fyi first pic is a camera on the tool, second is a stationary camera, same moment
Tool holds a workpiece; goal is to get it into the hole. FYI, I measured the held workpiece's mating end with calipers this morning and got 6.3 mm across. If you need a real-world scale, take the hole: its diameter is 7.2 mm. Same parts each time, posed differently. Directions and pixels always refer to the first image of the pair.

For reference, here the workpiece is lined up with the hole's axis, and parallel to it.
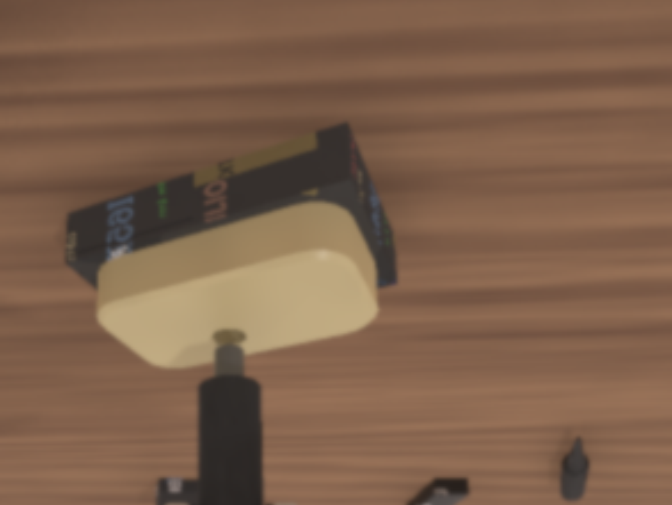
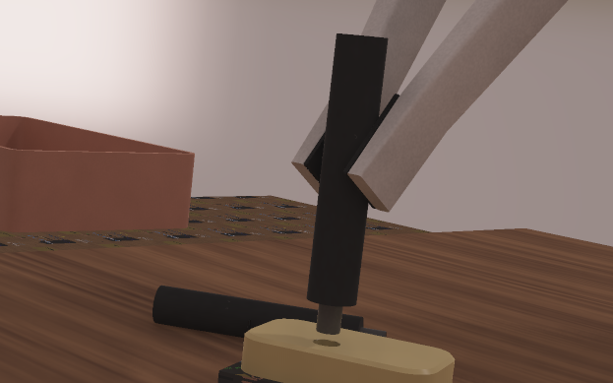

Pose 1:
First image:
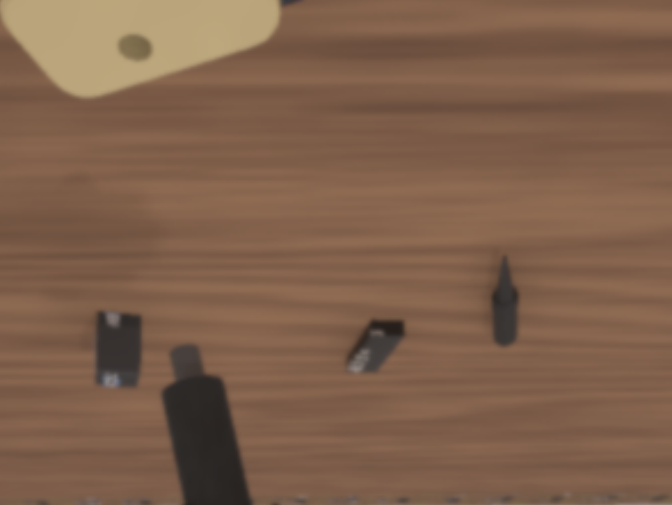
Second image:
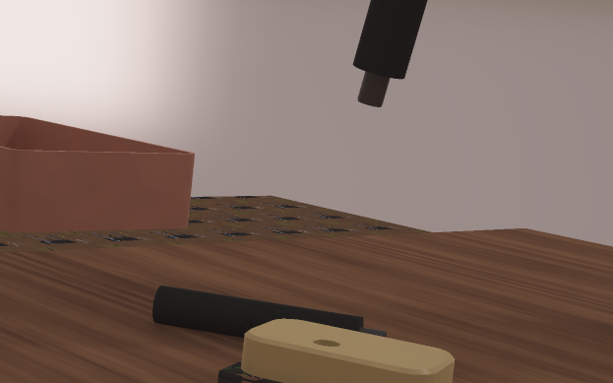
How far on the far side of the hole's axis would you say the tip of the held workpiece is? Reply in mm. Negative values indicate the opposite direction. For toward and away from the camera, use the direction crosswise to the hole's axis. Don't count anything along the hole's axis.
+4.6
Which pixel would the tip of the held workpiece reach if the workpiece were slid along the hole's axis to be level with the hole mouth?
[184, 68]

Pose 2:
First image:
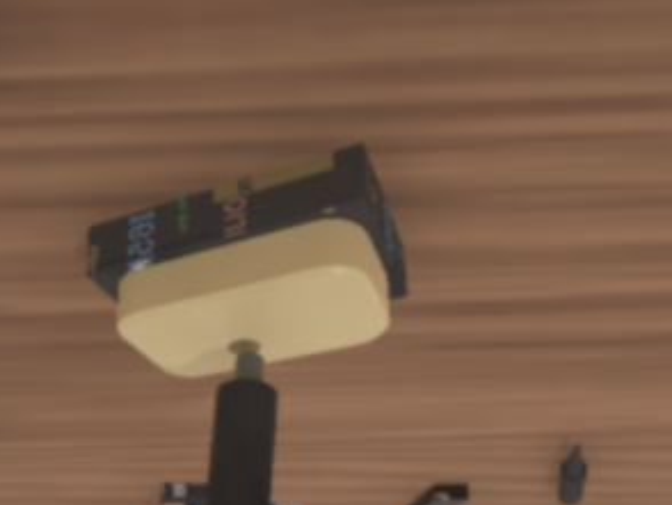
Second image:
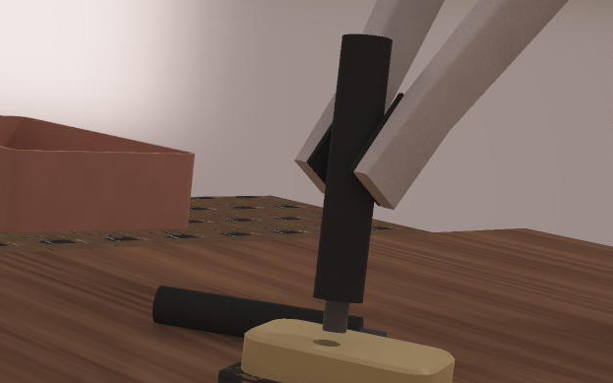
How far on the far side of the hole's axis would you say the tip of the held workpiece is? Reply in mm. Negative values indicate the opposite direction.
-1.1
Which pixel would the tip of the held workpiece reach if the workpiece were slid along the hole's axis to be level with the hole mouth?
[250, 345]

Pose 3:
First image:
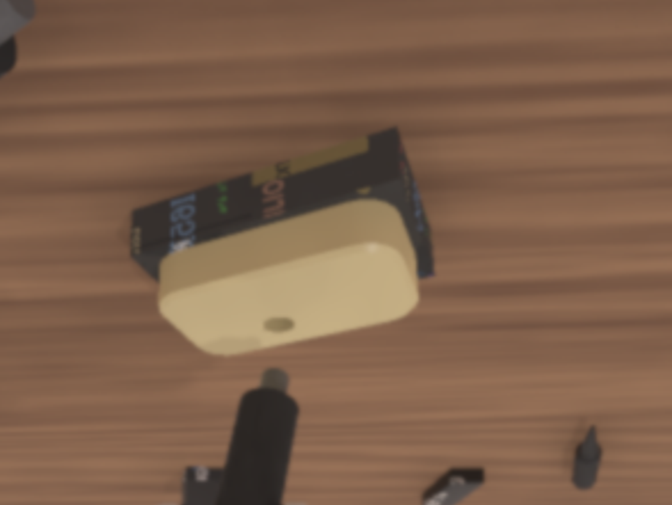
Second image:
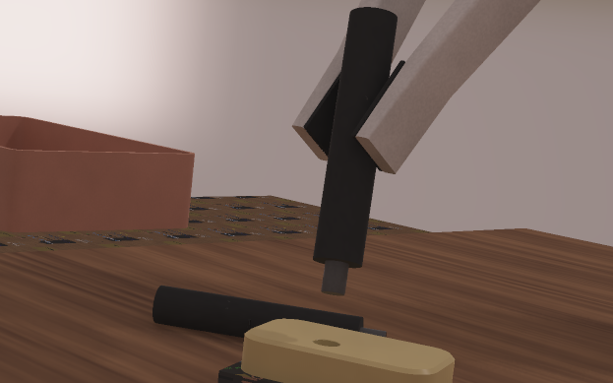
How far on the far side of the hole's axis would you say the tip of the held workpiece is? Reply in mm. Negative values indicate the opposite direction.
-1.3
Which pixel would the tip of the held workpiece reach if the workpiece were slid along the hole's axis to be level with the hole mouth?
[274, 322]

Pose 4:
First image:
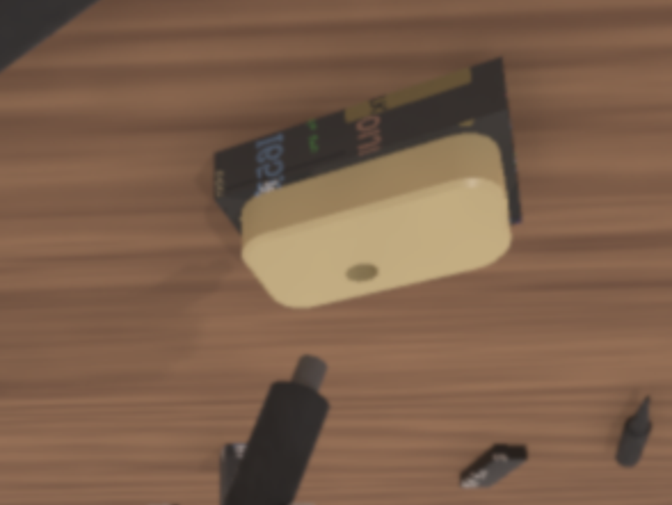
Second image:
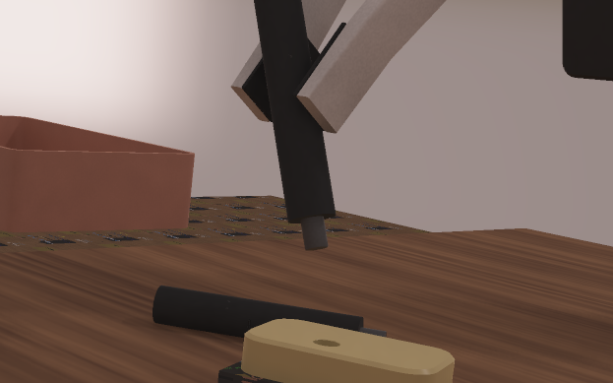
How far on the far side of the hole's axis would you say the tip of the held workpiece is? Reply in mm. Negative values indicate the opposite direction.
-5.8
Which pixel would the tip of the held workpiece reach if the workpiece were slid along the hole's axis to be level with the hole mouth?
[310, 263]
